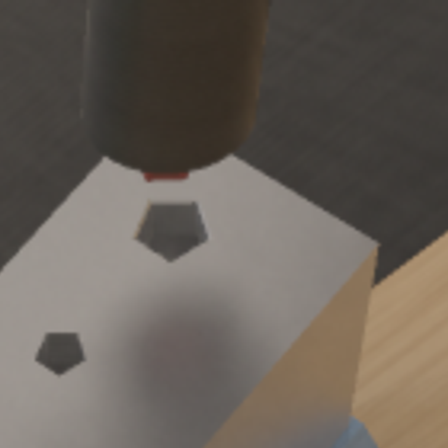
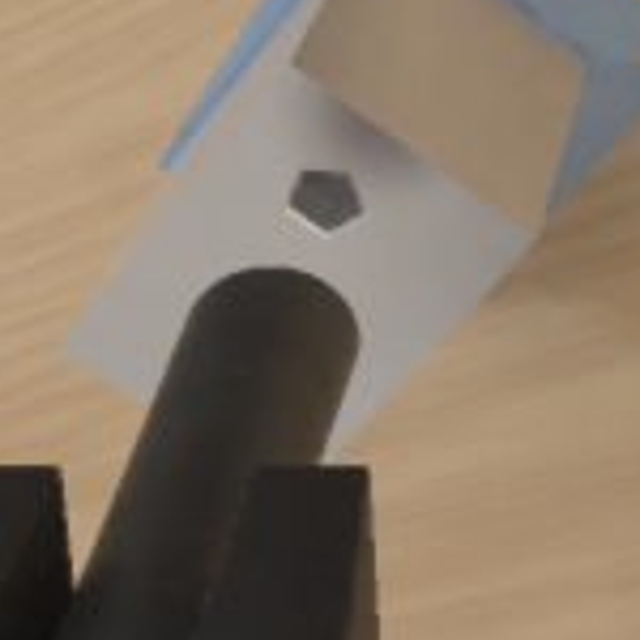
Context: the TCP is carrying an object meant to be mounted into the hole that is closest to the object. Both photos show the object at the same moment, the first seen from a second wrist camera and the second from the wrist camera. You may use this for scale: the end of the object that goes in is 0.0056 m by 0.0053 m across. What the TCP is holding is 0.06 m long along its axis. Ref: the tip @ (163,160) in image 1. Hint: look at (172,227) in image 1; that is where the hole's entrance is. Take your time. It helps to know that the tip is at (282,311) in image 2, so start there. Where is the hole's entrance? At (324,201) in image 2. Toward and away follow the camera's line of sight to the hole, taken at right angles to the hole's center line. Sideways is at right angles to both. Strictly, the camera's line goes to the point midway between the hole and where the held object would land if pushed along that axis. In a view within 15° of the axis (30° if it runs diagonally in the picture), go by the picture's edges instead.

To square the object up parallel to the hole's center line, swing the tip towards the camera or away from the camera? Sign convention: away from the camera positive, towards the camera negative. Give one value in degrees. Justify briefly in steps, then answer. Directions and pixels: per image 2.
If it were straight, the object would be seen about 38° from end-on
It's seen about 30° from end-on
Its back end leans 38 - 30 = 8° towards the camera, so its tip points away from the camera
=> -8
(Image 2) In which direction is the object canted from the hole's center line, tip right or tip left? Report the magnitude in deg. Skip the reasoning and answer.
Left, 2°
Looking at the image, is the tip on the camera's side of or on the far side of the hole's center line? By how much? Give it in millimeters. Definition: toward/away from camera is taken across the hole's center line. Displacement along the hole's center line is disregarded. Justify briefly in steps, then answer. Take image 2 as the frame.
Image 2: tip at (282,311), hole at (324,201)
Image 1: tip at (163,160), hole at (172,227)
Let g be the gap along the axis, d the offset away from image 2's camera, and s the offset to the right in image 2
s ≈ 0.8 mm
In image 2 it looks 9.4 mm out along the axis: 0.58 g + 0.82 d = 9.4
In image 1 it looks 5.3 mm out along the axis: 0.59 g - 0.72 d - 0.37 s = 5.3
Solving: g = 12.6 mm, d = 2.6 mm
=> Far side, 2.6 mm
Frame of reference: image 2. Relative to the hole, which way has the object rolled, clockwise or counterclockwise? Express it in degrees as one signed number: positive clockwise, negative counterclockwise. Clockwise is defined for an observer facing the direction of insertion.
28
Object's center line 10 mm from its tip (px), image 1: (173,59)
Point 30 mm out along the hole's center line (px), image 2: (219,420)
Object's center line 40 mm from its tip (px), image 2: (166,613)
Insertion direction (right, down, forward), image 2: [0.10, -0.44, 0.89]
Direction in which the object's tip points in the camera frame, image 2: [0.00, -0.33, 0.94]
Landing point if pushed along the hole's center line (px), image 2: (322,227)
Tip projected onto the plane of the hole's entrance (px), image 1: (167,252)
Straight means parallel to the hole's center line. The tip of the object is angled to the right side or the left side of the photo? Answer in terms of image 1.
It is angled to the left side.
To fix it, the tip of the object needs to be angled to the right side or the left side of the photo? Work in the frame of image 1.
It needs to be angled to the right side.
